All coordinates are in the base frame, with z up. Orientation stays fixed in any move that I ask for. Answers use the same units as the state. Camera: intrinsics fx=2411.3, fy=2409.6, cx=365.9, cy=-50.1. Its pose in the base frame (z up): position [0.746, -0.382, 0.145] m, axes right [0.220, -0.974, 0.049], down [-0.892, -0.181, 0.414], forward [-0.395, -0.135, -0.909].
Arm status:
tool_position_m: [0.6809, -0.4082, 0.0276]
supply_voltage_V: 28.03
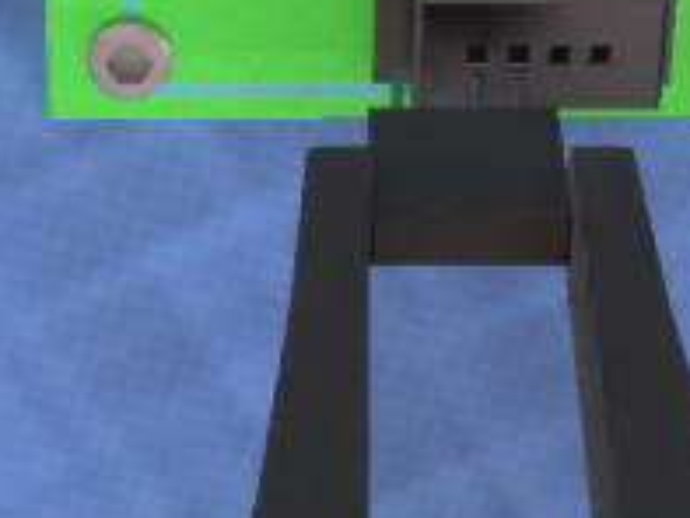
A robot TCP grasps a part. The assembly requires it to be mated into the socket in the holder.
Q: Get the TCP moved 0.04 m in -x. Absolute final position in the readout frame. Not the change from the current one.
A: [0.6409, -0.4082, 0.0276]
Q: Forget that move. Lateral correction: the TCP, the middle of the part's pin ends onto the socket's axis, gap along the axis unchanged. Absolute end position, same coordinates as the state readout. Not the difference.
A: [0.6830, -0.4129, 0.0276]
